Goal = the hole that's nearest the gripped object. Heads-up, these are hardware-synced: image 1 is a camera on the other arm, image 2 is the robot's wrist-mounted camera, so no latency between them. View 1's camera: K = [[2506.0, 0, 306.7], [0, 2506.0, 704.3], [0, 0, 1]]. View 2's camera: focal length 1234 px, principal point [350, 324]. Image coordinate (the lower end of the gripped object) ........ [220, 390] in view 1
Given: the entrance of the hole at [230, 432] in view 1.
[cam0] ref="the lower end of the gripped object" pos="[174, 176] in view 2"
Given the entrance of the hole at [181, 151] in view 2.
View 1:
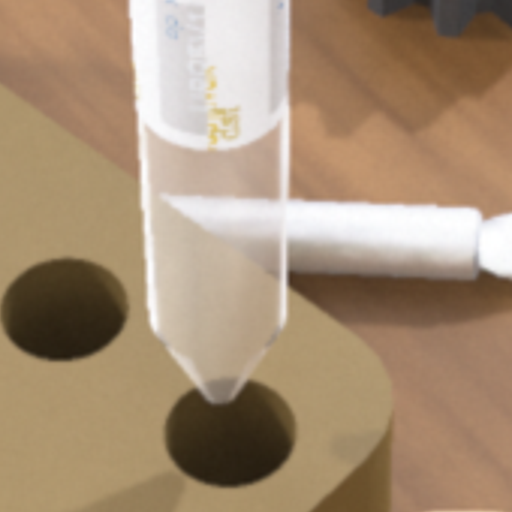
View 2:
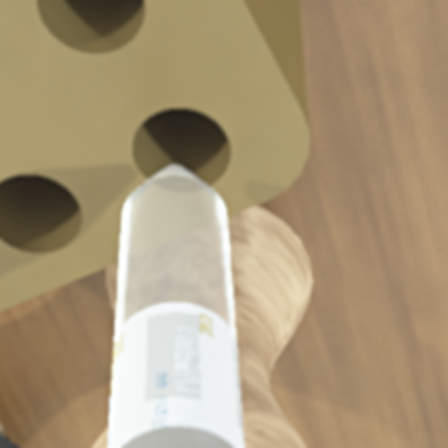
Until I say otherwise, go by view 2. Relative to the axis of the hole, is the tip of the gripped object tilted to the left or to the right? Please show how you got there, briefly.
Tip at [174, 176]
50 mm back along its center line: [176, 383]
If it were straight, that would be at [154, 401]
The difference has a component of 20.2 px to the right
At about 8.62 px/mm, that's 20.2 / 8.62 = 2.3 mm
Its back end leans asin(2.3 / 50) = 3° that way, so its tip points to the left
Answer: left
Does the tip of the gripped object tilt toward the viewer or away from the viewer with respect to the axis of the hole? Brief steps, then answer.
Tip at [174, 176]
50 mm back along its center line: [176, 383]
If it were straight, that would be at [154, 401]
The difference has a component of 19.4 px toward the viewer
At about 6.36 px/mm, that's 19.4 / 6.36 = 3.1 mm
Its back end leans asin(3.1 / 50) = 4° that way, so its tip points away from the viewer
Answer: away
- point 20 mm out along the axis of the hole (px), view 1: [222, 324]
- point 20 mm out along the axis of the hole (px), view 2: [175, 223]
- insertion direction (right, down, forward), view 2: [-0.06, -0.62, 0.78]
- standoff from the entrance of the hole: 7.9 mm
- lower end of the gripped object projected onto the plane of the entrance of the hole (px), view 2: [177, 148]
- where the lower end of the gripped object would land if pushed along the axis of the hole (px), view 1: [223, 431]
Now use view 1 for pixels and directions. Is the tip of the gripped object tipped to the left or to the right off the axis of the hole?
left
